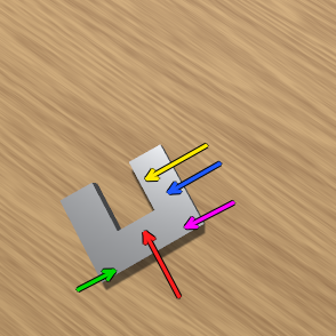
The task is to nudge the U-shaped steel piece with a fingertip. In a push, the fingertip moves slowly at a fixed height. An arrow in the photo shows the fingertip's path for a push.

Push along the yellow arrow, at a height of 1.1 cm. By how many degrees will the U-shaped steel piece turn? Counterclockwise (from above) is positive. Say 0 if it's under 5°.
11
